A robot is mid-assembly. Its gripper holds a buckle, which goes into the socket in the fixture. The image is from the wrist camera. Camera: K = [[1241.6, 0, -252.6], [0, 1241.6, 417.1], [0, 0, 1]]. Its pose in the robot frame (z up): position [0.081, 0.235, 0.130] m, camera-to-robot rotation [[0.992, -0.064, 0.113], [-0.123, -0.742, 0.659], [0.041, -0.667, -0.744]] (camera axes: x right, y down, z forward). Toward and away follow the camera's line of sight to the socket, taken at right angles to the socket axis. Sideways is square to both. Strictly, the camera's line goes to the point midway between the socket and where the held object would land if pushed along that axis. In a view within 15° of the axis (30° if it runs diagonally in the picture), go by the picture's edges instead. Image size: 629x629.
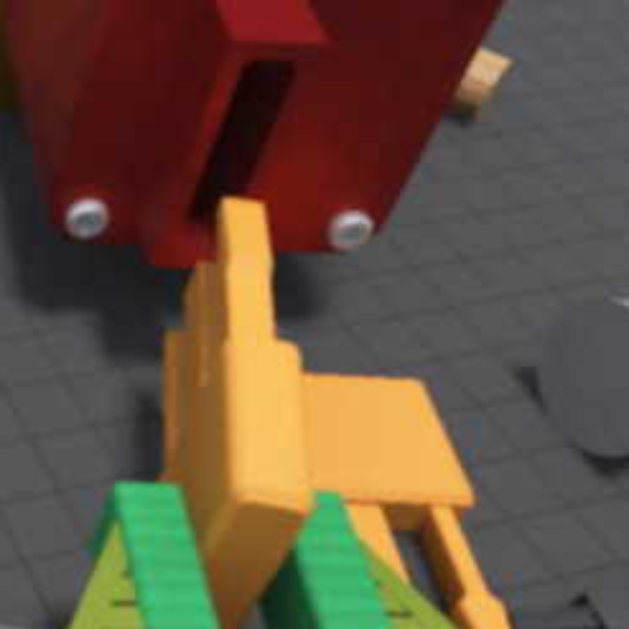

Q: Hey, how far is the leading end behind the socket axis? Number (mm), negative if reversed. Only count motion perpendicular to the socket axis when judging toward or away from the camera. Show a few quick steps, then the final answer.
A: Leading end at (210,278), socket at (231,163)
Gap along the axis ≈ 7.2 mm
Pushed straight in, it lands at (198,241)
Its miss has a component of 60.3 px away from the viewer
Scale that way ≈ 5.84 px/mm
Offset = 60.3 / 5.84 = 10.3 mm
Answer: 10.3
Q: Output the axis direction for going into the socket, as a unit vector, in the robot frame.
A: [0.14, 0.99, 0.00]
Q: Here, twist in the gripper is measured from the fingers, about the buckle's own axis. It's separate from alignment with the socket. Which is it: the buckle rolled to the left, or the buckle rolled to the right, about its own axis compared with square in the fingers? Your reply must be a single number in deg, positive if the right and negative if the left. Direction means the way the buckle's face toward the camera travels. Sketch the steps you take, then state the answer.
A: Across its leading end, its midline runs from (191,274) to (230,281)
Square in the fingers, that would run from (191,274) to (230,281)
So it's rolled about 0°
Answer: 0
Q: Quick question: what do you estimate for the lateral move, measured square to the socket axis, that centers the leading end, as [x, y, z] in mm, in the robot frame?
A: [0.3, 0.0, 12.4]
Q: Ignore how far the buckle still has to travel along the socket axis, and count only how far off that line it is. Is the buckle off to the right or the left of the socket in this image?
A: The left
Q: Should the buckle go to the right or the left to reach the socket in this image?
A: The right
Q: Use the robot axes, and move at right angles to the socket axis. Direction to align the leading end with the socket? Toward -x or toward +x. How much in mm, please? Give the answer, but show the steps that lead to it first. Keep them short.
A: Move to the right ≈ 6.8 mm, along [0.84, -0.12, 0.53]
Move away from the viewer ≈ -10.3 mm, along [0.53, -0.08, -0.85]
x: 6.8 × 0.84 + -10.3 × 0.53 = 0.3 mm
Answer: 0.3 mm +x
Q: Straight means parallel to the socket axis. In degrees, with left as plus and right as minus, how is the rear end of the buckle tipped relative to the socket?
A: +10°
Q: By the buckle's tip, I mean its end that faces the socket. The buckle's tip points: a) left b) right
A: b
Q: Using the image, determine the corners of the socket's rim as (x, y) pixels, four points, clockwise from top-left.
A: (245,58), (301,61), (219,255), (170,253)
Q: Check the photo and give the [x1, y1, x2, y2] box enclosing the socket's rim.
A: [170, 58, 301, 255]
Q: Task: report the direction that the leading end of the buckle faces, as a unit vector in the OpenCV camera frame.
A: [0.22, -0.73, 0.65]
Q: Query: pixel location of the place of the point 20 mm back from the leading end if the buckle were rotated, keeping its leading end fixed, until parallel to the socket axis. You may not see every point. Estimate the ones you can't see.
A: (250,393)
